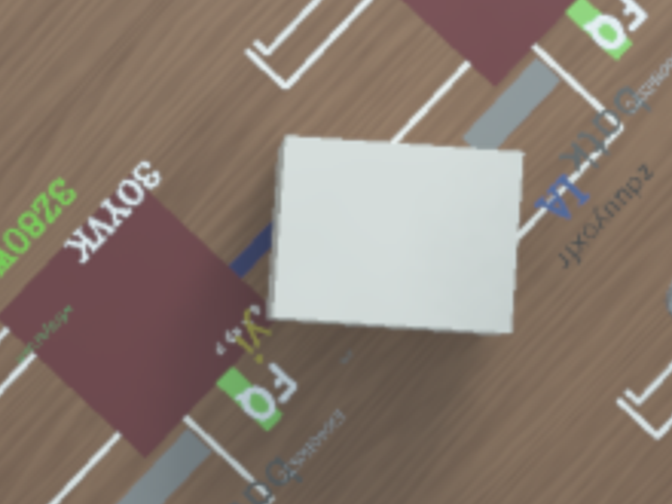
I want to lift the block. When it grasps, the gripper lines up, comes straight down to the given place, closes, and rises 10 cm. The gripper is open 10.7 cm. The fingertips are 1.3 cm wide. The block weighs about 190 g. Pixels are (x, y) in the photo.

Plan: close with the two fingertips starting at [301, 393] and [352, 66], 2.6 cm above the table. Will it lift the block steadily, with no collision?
Yes
